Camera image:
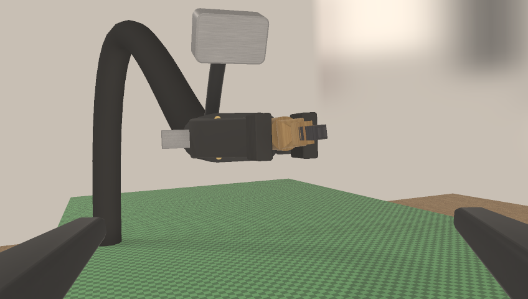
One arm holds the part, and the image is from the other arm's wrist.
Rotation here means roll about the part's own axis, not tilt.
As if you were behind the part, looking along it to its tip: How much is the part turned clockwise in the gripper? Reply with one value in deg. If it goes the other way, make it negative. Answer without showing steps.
+5
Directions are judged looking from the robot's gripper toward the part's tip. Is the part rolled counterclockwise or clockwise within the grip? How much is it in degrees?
5° clockwise
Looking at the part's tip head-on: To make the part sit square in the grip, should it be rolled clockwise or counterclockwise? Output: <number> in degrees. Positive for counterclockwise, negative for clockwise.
-5
